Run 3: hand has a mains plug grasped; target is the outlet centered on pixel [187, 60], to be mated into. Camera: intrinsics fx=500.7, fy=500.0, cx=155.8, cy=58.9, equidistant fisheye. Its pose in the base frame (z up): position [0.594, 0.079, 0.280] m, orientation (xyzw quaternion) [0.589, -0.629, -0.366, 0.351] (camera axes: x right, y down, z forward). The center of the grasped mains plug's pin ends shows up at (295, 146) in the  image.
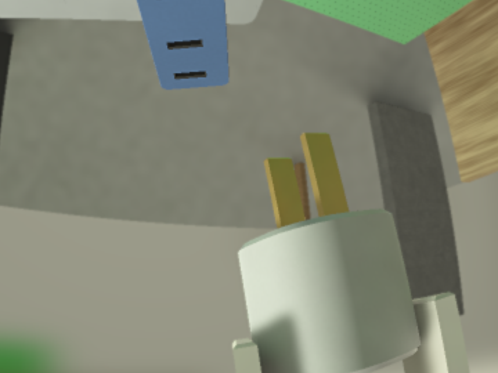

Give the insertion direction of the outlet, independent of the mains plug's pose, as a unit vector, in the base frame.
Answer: [-0.07, 0.00, -1.00]

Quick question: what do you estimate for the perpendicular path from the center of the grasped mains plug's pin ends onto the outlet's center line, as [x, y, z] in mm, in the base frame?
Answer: [-2.3, 20.6, 0.1]

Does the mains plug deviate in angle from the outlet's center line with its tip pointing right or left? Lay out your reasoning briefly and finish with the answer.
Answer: Tip at (295, 146)
30 mm back along its center line: (327, 294)
If it were straight, that would be at (311, 297)
The difference has a component of 16.7 px right
At about 5.45 px/mm, that's 16.7 / 5.45 = 3.1 mm
Its back end leans asin(3.1 / 30) = 6° that way, so its tip points left
Answer: Left

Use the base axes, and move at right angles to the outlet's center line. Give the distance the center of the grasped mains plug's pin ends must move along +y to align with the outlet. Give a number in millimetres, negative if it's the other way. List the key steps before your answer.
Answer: Move right ≈ -20.8 mm, along [0.13, -0.99, -0.01]
Move to the far side ≈ -0.3 mm, along [-0.99, -0.13, 0.07]
y: -20.8 × -0.99 + -0.3 × -0.13 = 20.6 mm
Answer: +20.6

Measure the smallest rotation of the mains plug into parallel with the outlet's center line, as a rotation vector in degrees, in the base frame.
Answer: [-6, 2, 0]

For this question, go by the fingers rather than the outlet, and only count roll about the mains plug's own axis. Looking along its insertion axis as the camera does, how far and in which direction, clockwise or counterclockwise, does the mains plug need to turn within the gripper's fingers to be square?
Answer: It needs to turn 30° counterclockwise in the fingers.

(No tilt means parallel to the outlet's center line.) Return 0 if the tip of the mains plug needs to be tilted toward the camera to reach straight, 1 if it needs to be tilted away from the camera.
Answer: 1

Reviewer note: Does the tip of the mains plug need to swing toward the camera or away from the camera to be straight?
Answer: The tip needs to swing 3° away from the camera.

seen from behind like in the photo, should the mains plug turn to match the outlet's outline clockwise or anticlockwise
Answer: anticlockwise

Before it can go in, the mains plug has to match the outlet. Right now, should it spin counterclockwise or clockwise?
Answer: counterclockwise
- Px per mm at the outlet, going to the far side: 2.5
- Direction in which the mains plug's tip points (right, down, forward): [-0.11, -0.85, 0.52]
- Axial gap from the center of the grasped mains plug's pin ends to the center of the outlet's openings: 22.7 mm
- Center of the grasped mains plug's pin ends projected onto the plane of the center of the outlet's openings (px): (280, 51)
